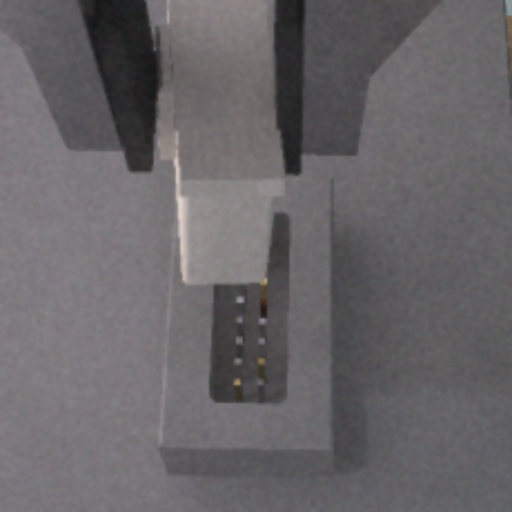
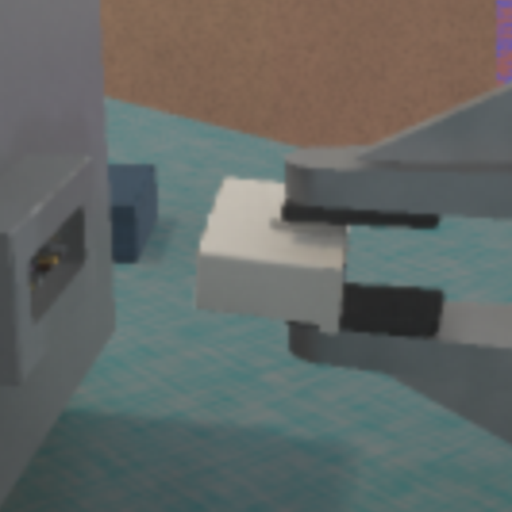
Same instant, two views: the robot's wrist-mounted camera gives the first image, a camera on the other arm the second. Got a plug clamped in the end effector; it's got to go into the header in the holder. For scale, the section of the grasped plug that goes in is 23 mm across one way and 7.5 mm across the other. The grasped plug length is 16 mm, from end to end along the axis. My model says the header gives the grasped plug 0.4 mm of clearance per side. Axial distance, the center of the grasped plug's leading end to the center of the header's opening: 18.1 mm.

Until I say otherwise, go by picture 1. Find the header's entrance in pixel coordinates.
x=251, y=303

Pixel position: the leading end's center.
x=216, y=181

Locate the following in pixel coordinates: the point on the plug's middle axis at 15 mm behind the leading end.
x=221, y=63

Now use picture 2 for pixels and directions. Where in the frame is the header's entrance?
x=59, y=261

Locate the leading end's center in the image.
x=209, y=239

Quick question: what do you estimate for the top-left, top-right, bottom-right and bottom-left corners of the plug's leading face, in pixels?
x=224, y=175, x=221, y=229, x=193, y=310, x=196, y=251

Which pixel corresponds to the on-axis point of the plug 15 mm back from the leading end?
x=338, y=254

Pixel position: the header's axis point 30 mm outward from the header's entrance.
x=308, y=273

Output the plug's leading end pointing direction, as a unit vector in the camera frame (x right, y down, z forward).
[-0.96, -0.09, 0.27]

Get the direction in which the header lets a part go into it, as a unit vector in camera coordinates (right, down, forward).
[-0.94, -0.01, 0.33]

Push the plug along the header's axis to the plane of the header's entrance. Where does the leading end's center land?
x=64, y=233

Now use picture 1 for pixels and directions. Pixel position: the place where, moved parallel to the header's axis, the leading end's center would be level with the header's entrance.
x=227, y=280

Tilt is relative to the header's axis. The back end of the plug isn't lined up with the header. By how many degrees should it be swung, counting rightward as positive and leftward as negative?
-5°

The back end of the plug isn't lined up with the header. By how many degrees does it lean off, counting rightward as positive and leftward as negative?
+5°

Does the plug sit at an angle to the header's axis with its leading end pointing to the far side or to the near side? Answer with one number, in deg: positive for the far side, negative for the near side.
-2

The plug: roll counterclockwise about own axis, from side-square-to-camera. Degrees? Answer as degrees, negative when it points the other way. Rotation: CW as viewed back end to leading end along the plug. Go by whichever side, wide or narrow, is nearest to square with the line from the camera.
6

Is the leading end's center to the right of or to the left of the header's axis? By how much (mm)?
Left, 2 mm

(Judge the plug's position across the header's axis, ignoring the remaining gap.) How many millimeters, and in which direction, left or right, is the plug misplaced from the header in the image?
2 mm, left

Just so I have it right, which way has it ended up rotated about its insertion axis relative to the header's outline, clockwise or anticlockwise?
Anticlockwise

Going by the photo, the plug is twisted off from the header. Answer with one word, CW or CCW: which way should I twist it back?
CW

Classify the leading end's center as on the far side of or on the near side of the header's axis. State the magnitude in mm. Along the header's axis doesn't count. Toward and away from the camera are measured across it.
Far side, 3 mm

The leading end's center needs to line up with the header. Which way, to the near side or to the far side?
Near side

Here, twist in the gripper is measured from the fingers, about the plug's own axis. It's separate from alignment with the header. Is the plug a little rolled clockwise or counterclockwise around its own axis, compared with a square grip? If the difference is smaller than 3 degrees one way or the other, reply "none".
Counterclockwise

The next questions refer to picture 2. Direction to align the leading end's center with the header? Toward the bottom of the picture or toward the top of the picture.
Down

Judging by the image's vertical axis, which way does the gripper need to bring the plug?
Down
